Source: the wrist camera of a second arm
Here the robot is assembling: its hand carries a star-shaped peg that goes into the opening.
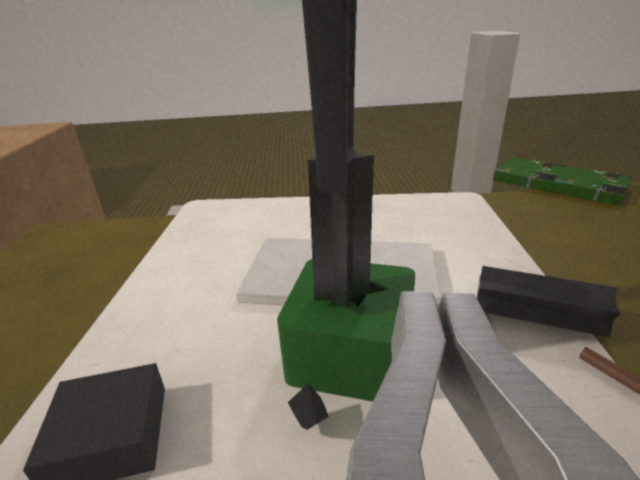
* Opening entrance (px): [353, 285]
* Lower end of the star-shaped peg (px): [340, 291]
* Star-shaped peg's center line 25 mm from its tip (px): [339, 253]
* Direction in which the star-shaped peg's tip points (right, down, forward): [0.03, 0.88, 0.46]
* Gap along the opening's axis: 5 mm
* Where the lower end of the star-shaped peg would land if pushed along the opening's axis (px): [340, 298]
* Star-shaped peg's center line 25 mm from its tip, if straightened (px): [339, 254]

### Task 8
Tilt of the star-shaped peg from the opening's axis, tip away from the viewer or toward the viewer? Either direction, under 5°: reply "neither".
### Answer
neither

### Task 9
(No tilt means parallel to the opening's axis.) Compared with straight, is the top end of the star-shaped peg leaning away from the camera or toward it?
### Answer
Away

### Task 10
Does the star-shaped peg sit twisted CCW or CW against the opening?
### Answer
It sits twisted 6° CCW.

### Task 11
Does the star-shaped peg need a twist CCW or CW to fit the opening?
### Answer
It needs a 6° twist CW.

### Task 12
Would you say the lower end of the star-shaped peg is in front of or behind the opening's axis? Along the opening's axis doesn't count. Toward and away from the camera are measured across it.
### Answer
In front

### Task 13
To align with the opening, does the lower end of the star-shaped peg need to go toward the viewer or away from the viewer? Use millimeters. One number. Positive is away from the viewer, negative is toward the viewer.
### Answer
13
